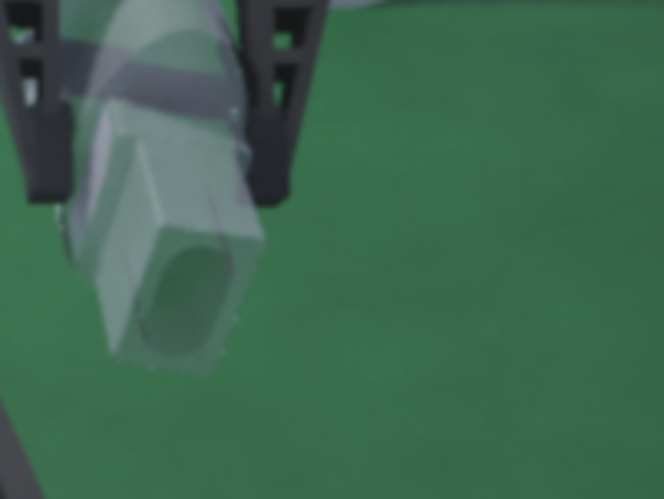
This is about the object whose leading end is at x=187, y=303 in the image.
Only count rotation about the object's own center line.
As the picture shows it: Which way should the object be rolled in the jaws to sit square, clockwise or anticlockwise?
Anticlockwise
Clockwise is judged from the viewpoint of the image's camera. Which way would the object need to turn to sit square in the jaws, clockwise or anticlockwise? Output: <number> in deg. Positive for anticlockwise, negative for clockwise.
+9
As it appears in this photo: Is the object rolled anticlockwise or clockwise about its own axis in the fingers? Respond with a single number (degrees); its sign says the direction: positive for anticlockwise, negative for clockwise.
-9
